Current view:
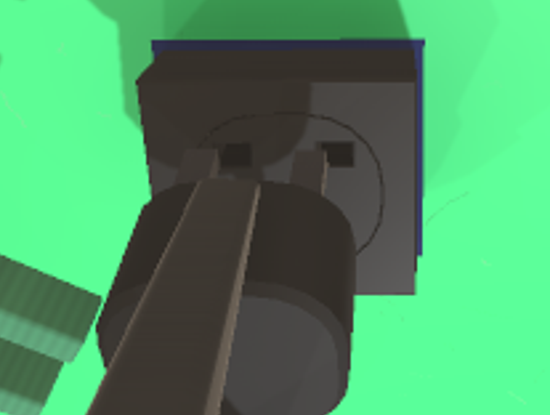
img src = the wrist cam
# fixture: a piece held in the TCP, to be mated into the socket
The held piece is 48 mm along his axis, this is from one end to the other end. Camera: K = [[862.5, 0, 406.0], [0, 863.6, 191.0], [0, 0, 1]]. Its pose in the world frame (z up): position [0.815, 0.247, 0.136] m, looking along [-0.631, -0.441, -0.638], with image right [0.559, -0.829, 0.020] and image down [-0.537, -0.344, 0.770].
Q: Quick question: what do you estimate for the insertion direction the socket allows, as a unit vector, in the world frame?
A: [-0.37, -0.24, -0.90]
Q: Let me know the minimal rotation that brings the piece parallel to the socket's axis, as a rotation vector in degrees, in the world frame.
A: [-6, 12, -1]
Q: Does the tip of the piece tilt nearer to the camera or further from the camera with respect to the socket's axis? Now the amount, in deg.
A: Nearer, 13 deg
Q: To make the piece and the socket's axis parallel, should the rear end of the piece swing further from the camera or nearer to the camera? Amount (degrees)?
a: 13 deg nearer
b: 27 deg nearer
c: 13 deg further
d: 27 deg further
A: a
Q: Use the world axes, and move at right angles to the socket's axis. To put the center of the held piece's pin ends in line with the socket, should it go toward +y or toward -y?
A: -y
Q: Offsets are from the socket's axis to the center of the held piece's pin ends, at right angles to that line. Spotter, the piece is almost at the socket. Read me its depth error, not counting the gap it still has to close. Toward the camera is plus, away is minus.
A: +2.6 mm
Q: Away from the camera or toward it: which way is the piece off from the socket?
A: toward
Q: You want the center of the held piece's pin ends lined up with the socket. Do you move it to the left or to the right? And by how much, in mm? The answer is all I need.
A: Right, 5.0 mm
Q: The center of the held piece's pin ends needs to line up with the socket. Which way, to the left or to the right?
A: Right
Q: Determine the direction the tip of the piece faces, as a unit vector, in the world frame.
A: [-0.18, -0.14, -0.97]
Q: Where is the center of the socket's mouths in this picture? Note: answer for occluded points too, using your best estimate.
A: (286, 195)
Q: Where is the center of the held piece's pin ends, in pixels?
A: (262, 193)
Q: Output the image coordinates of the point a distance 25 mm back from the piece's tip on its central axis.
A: (244, 275)
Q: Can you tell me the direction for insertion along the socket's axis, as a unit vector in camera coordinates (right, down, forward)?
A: [-0.02, -0.41, 0.91]
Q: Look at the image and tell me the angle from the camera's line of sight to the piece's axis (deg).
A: 39 deg
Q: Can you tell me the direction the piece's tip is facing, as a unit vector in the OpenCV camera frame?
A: [0.00, -0.61, 0.79]
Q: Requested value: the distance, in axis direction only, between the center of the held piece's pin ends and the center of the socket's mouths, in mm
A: 7.9 mm
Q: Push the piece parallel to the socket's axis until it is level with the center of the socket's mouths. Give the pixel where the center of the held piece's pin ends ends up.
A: (266, 178)
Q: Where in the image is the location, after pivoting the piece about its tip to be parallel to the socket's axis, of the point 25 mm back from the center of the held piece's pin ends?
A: (244, 249)
